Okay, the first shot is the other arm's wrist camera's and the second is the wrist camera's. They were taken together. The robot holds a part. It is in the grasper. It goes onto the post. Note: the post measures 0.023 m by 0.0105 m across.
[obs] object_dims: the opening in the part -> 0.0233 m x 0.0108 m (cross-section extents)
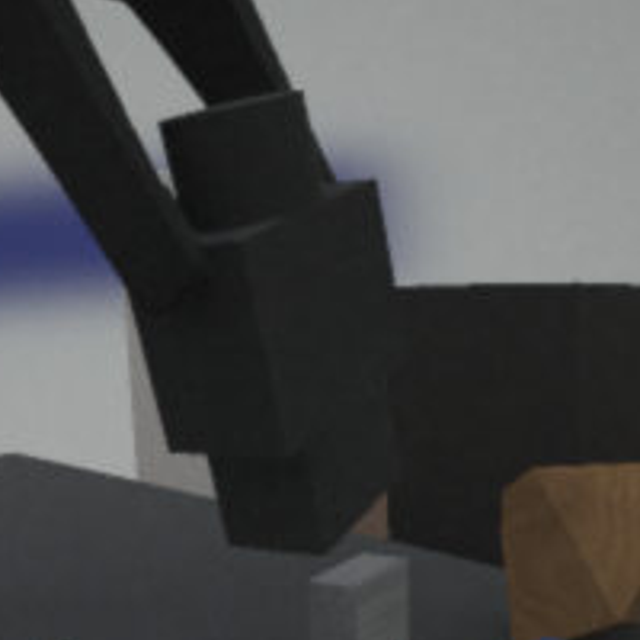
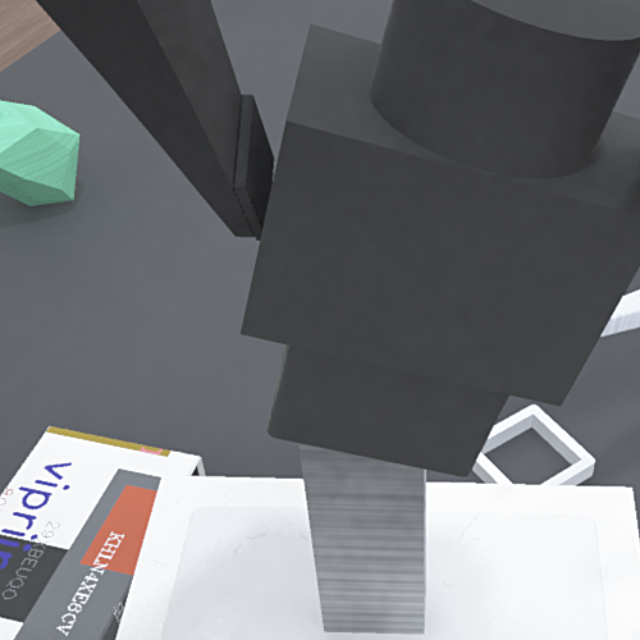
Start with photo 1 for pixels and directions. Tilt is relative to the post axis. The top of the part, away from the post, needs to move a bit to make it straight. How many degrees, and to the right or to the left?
8° to the right
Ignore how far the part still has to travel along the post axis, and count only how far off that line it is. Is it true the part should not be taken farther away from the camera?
Yes
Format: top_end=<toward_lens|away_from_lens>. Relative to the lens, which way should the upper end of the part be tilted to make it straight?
top_end=away_from_lens
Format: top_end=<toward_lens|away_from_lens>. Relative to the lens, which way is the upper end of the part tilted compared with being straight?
top_end=toward_lens
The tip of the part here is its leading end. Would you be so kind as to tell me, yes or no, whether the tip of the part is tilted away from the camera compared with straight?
Yes
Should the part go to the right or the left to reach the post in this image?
The right
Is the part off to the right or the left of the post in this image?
The left
